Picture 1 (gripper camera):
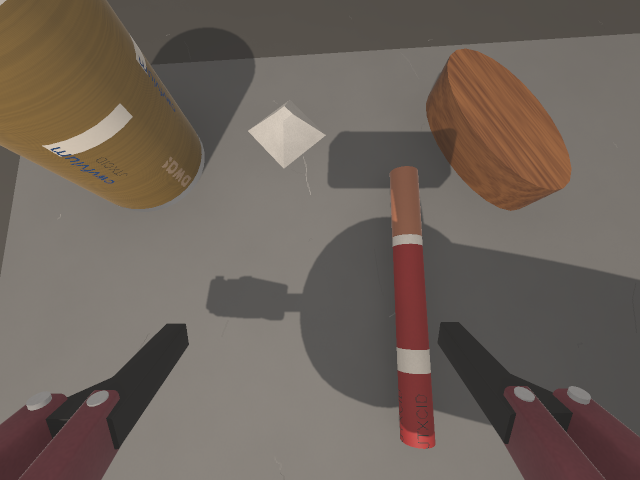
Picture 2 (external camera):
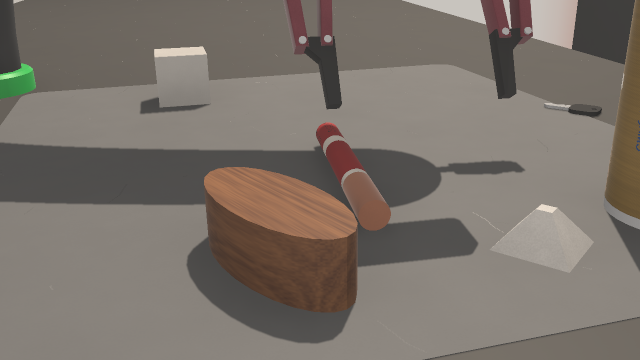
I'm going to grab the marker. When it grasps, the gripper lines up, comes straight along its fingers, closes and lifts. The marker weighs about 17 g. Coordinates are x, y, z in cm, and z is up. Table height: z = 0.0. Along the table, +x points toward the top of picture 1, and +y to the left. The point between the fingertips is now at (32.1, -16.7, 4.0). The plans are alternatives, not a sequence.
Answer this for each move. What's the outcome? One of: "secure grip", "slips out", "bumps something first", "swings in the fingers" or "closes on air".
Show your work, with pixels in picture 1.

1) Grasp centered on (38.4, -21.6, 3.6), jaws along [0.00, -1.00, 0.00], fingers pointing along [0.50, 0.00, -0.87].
Open fingertips: (309, 193) and (521, 194)
Their height above the table: 3.6 cm
Way in: clear.
Between the pads: nothing. They close 1.9 cm short of it.
Answer: closes on air

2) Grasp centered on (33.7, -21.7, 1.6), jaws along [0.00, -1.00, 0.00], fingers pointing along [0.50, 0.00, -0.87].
Open fingertips: (311, 297) and (511, 296)
Their height above the table: 1.6 cm
Way in: clear.
The fingers overlap it by 0.3 cm from their tips.
They meet a corner or a slope.
That's too steep for friction to hold.
Answer: slips out

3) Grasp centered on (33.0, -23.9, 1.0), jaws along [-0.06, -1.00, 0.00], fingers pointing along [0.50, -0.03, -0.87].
Open fingertips: (353, 303) and (547, 315)
Their height above the table: 1.0 cm
Way in: clear.
The fingers overlap it by 0.9 cm from their tips.
Width at the pads: 1.7 cm
Once gripped, the pads press on it about 25° from head-on.
Weight: about 17 g
Center of mass: (409, 291)
The pads can hold that.
Answer: secure grip
